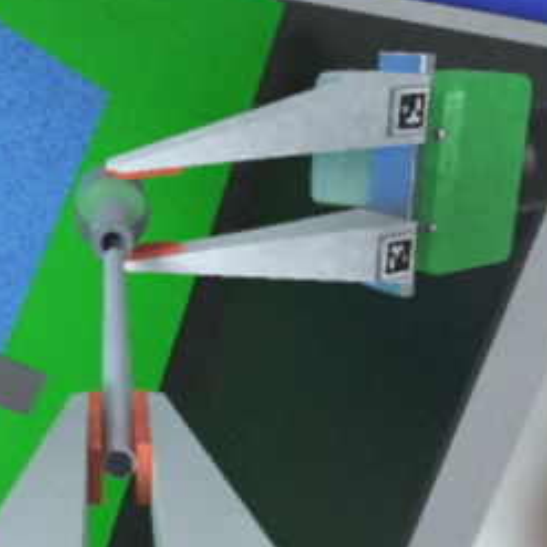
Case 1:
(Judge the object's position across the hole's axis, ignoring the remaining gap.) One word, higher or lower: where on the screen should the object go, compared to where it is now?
higher
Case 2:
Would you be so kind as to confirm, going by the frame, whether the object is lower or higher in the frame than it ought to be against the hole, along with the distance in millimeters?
Lower, 4.2 mm
